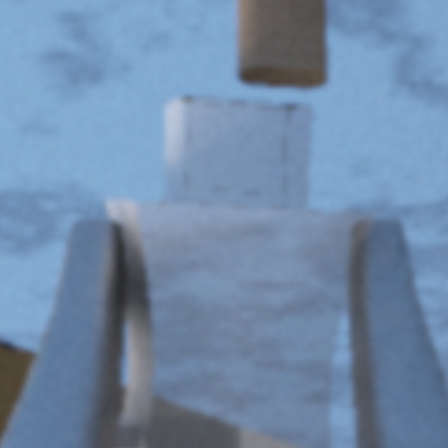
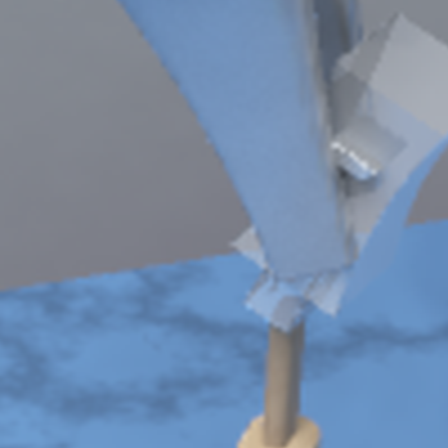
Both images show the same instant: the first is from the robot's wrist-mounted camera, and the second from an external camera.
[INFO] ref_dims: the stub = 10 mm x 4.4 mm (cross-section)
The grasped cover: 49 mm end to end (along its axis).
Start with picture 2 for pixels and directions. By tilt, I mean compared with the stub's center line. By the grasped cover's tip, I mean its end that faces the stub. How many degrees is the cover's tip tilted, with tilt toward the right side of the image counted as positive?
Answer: -23°
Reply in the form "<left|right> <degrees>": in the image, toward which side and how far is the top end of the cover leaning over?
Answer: right 23
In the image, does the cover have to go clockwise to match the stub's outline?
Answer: No.
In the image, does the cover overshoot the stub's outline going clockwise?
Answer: Yes.
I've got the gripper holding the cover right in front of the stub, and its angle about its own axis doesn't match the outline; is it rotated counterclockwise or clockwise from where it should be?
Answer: It's rotated 8° clockwise from where it should be.
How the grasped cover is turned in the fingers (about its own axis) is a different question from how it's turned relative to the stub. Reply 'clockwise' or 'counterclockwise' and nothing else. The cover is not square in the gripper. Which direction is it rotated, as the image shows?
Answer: clockwise
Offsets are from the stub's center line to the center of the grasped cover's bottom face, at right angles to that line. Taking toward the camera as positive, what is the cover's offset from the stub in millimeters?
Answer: 4.7 mm
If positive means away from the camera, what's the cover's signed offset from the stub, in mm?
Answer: -4.7 mm
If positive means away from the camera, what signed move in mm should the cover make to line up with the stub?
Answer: +4.7 mm
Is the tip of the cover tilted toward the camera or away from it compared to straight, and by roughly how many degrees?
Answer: Away from the camera, 6°
